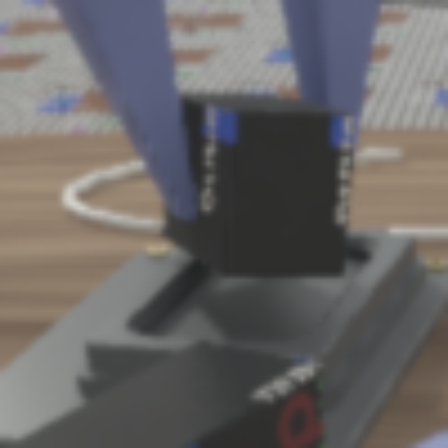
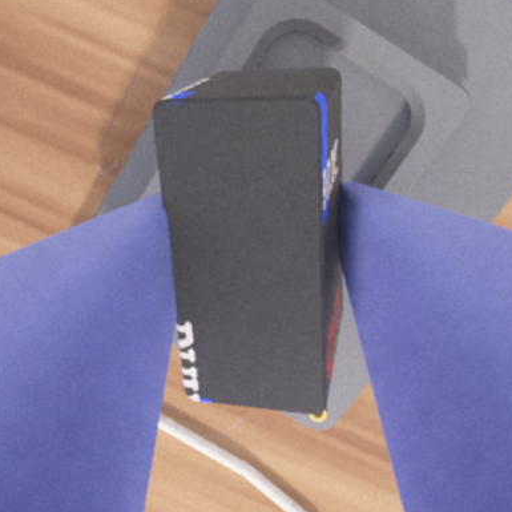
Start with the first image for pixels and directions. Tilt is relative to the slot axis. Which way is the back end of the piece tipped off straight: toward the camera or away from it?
The back end is tipped away from the camera.

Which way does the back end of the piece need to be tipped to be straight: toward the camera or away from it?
The back end needs to be tipped toward the camera.

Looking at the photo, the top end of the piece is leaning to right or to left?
right

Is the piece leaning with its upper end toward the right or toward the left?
Its upper end is leaning toward the right.

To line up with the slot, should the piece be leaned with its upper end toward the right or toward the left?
Its upper end should be leaned toward the left.

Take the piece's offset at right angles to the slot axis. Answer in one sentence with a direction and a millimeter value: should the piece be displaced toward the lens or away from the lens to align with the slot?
It should be displaced 0.7 mm toward the lens.

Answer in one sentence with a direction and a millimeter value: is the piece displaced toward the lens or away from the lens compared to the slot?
It is displaced 0.7 mm away from the lens.

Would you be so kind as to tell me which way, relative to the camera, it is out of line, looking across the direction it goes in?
Away from the camera

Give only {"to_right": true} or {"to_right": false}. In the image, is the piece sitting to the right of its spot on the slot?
{"to_right": false}

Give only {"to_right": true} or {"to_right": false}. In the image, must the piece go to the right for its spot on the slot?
{"to_right": true}
